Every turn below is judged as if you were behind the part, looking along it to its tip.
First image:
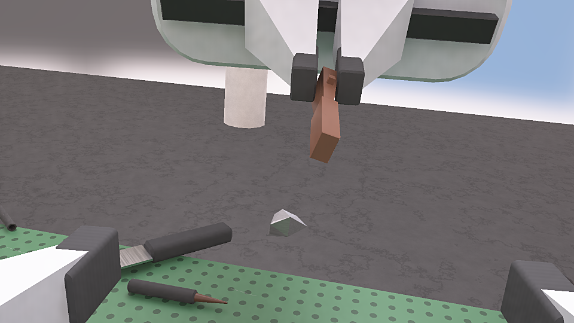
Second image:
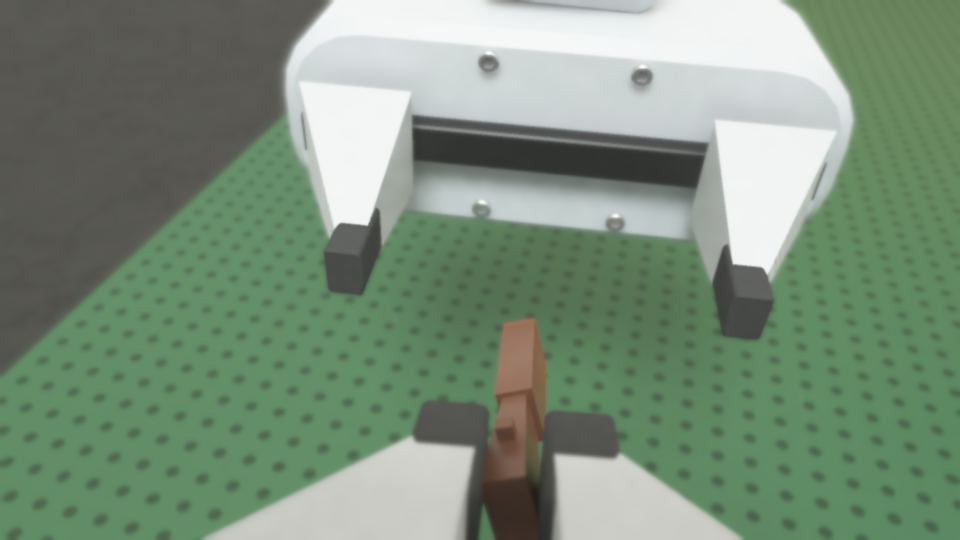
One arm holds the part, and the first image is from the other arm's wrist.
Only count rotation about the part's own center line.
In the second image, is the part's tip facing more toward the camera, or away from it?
away
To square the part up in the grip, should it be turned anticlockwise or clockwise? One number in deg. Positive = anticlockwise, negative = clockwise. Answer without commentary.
-17
